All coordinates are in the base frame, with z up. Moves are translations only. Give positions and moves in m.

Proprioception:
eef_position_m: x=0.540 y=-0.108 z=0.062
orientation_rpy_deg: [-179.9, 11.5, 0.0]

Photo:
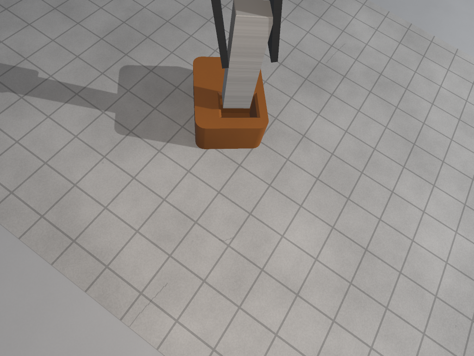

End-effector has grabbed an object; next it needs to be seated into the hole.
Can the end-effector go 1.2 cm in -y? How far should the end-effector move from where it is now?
x=0.000 y=-0.012 z=0.000
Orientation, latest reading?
[-179.9, 11.5, 0.0]
